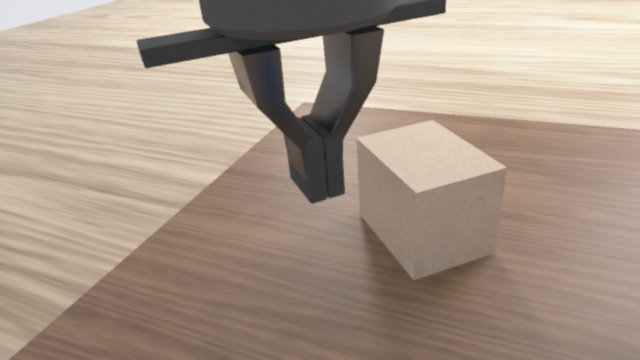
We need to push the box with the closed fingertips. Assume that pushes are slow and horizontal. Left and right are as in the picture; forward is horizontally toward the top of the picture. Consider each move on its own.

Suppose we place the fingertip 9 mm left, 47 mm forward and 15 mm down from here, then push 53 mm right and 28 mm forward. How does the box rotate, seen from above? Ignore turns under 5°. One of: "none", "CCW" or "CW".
CW

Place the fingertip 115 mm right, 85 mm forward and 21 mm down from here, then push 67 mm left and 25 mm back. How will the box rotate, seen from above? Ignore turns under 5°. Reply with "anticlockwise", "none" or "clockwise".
anticlockwise

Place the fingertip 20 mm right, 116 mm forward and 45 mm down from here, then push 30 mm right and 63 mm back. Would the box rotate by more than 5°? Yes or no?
No

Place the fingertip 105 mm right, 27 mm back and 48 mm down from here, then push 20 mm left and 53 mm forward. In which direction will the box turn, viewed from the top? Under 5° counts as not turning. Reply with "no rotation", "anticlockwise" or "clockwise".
anticlockwise

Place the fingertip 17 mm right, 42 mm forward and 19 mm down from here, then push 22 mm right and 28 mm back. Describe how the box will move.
It slides, and turns counterclockwise by about 10° (seen from above).
